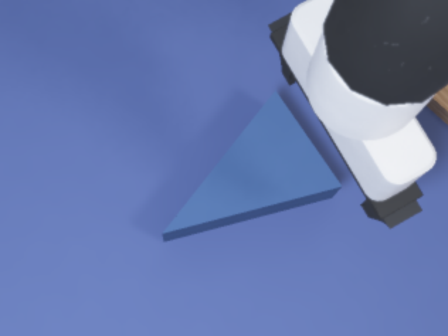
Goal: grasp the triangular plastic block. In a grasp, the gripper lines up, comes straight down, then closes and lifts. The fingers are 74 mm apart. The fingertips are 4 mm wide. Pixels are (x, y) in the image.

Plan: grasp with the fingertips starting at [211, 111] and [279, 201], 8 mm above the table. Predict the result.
A finger hits the triangular plastic block on the way in.
